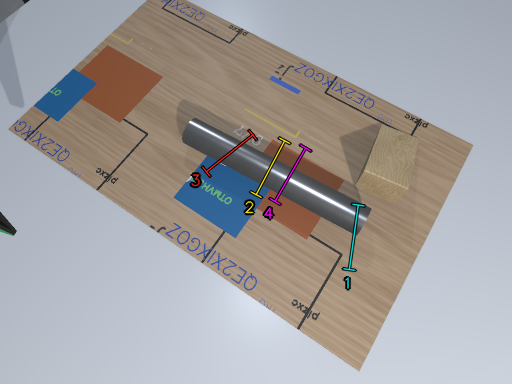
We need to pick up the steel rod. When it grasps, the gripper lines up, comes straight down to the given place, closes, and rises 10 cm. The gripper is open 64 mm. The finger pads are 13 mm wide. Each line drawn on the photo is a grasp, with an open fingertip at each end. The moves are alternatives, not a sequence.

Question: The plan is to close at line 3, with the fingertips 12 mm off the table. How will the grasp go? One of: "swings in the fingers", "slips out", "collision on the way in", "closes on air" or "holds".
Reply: swings in the fingers

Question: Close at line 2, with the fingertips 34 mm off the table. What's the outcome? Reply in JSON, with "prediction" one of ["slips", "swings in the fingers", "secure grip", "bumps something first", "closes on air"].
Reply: {"prediction": "closes on air"}
